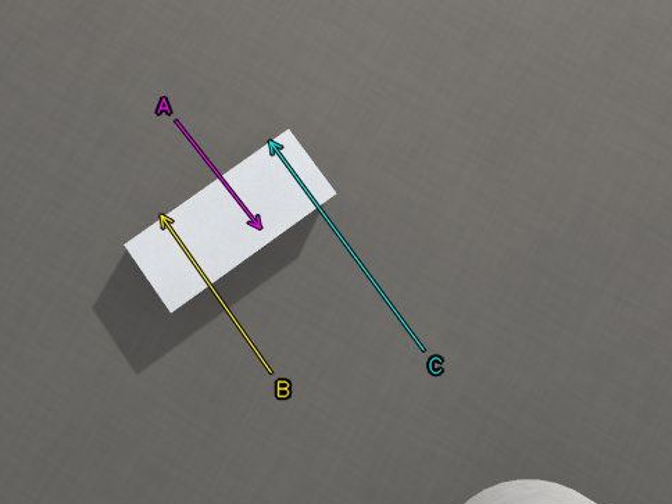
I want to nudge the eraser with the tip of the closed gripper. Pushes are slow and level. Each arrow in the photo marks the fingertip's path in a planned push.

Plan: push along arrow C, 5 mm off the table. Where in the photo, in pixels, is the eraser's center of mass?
(229, 220)

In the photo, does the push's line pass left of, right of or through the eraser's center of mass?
Right of it

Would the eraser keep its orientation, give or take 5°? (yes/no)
no
